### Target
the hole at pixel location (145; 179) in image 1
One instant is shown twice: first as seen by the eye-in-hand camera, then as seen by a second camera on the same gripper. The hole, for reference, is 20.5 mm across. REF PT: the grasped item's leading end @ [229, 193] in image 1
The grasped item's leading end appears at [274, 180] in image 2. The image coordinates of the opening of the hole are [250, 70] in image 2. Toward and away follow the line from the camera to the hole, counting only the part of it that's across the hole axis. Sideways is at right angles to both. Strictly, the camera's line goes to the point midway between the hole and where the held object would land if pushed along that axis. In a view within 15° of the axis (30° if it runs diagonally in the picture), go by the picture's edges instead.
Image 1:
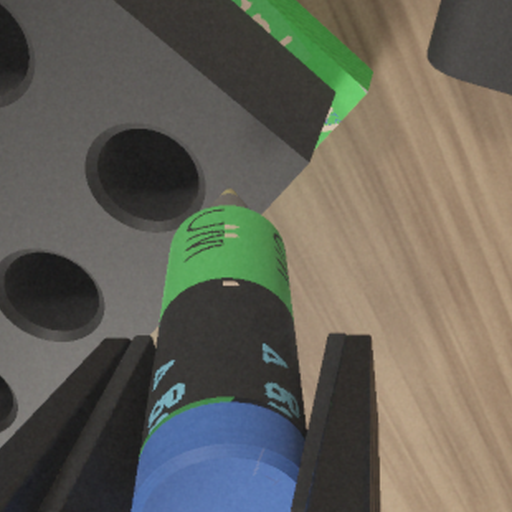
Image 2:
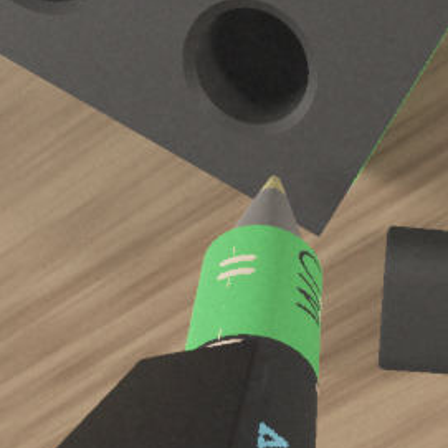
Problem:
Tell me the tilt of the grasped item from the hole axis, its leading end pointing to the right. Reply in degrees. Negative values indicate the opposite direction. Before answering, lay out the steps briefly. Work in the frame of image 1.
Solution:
Leading end at [229, 193]
50 mm back along its center line: [228, 322]
If it were straight, that would be at [152, 332]
The difference has a component of 74.3 px to the right
At about 6.84 px/mm, that's 74.3 / 6.84 = 10.9 mm
Its back end leans asin(10.9 / 50) = 13° that way, so its leading end points to the left
Answer: -13

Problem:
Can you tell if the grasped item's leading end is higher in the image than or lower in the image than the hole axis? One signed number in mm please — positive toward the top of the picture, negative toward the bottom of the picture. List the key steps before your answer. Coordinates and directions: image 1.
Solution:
Leading end at [229, 193], hole at [145, 179]
Gap along the axis ≈ 6.7 mm
Pushed straight in, it lands at [237, 179]
Its miss has a component of 0.9 px toward the bottom of the picture
Scale that way ≈ 4.63 px/mm
Offset = 0.9 / 4.63 = 0.2 mm
Answer: -0.2

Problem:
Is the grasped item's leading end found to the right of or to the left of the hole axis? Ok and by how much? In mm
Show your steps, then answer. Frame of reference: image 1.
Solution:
Leading end at [229, 193], hole at [145, 179]
Gap along the axis ≈ 6.7 mm
Pushed straight in, it lands at [237, 179]
Its miss has a component of 91.1 px to the right
Scale that way ≈ 4.91 px/mm
Offset = 91.1 / 4.91 = 18.6 mm
Answer: Right, 18.6 mm

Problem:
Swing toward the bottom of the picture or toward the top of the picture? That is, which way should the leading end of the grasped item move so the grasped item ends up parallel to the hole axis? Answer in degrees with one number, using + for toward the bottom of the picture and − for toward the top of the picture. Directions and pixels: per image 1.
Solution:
-1

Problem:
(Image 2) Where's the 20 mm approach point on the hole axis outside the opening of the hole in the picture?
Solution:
[228, 98]

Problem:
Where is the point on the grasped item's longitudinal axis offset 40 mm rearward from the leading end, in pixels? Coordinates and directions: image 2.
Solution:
[257, 320]

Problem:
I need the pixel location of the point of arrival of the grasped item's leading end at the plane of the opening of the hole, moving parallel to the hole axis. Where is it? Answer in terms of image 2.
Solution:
[280, 168]
